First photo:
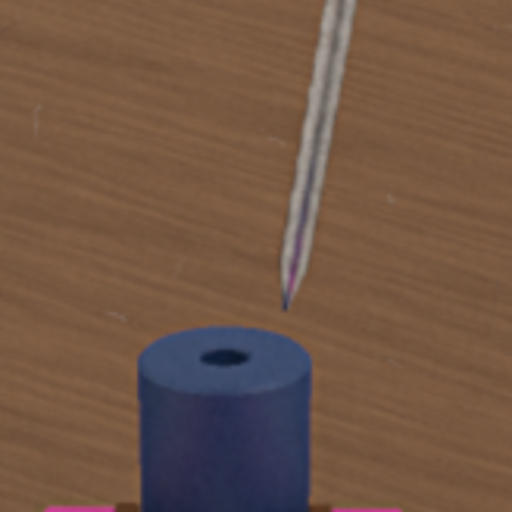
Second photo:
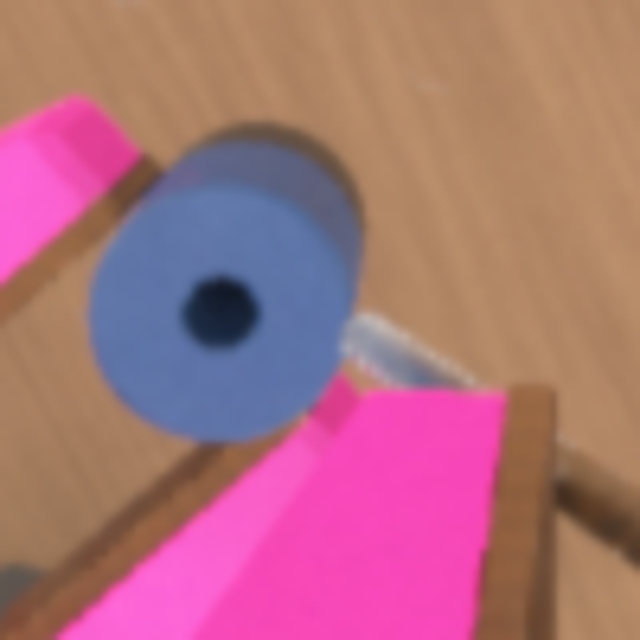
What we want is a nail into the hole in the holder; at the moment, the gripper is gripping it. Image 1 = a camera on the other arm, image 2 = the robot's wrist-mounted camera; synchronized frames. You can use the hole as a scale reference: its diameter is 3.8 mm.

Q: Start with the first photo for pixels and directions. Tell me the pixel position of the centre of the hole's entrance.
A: (224, 355)
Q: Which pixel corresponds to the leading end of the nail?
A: (285, 310)
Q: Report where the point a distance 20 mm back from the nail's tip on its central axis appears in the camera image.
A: (330, 62)
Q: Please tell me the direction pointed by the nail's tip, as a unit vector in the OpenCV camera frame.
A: [-0.18, 0.97, 0.14]
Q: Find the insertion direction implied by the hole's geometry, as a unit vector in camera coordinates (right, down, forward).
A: [-0.01, 0.95, 0.32]
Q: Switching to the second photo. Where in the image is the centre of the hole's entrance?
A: (220, 314)
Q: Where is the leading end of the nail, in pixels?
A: (348, 326)
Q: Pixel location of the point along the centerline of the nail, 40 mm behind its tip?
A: (572, 482)
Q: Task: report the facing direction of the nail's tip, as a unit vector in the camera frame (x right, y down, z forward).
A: [-0.36, -0.04, 0.93]
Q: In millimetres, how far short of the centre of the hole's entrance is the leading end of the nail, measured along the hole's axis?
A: 2.0 mm
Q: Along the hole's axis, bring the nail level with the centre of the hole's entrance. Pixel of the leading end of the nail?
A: (349, 320)
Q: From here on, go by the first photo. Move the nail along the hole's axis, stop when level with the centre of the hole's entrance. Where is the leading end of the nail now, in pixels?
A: (285, 334)
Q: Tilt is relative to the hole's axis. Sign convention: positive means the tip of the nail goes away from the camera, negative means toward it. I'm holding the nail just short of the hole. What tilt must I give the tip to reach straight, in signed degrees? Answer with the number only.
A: 10.2
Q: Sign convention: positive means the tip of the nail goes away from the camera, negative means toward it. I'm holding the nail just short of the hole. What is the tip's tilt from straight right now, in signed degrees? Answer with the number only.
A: -10.2
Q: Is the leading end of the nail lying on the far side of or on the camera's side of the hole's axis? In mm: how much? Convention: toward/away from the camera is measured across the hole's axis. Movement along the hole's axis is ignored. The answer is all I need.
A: Far side, 4.6 mm
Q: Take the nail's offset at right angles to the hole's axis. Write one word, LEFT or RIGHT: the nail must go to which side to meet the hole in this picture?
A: LEFT
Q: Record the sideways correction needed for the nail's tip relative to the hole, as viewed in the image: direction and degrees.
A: Right, 9.7°
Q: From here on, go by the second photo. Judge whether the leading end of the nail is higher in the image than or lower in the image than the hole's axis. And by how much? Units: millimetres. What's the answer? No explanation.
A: Lower, 0.5 mm
